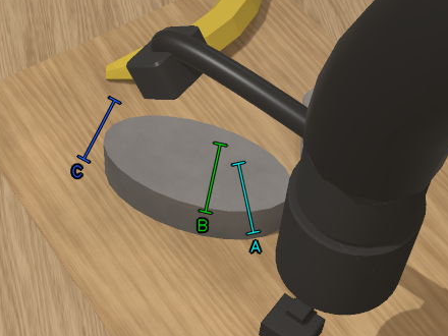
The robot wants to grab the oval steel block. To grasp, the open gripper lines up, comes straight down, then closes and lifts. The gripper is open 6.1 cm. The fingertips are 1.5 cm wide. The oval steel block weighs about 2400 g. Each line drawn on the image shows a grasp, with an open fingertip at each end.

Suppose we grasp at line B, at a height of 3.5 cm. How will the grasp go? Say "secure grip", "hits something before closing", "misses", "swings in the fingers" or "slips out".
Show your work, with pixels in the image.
Open fingertips: (205, 211) and (220, 144)
Way in: a finger hits the oval steel block at (212, 140).
Answer: hits something before closing
